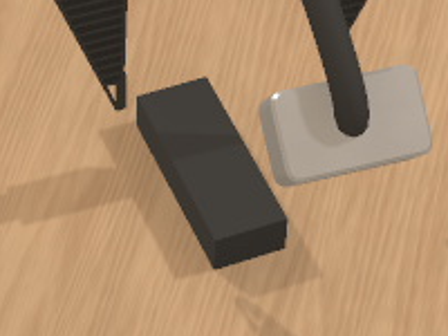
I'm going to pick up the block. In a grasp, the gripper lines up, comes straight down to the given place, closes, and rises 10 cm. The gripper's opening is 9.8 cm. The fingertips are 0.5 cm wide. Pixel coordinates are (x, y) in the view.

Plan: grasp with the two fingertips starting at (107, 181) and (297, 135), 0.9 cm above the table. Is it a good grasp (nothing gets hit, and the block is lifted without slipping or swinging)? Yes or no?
Yes
